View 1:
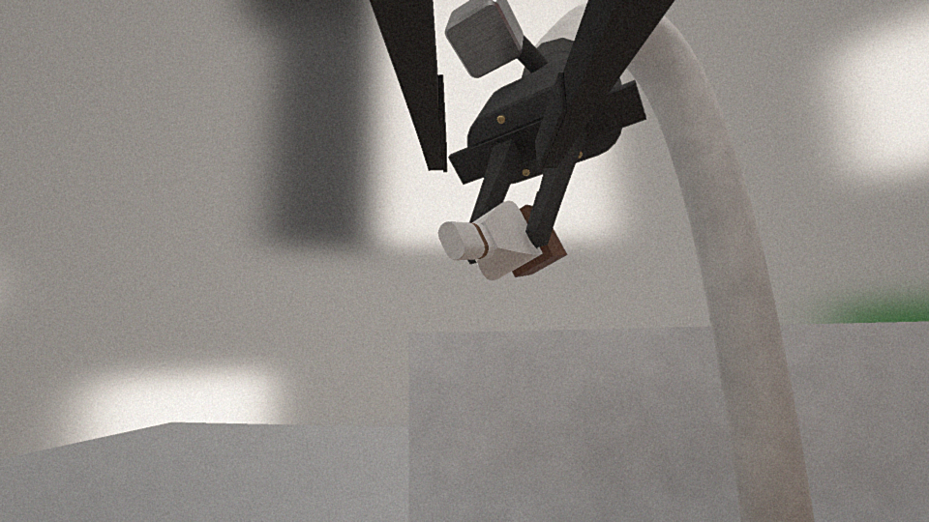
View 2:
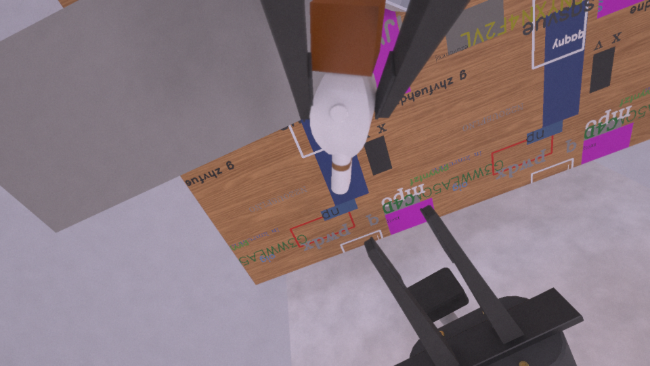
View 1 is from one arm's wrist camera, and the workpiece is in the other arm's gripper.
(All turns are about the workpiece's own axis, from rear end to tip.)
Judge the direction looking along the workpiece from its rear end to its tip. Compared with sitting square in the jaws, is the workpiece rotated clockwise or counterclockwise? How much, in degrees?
15° clockwise
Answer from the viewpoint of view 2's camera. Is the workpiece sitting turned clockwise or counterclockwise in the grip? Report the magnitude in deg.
15° clockwise
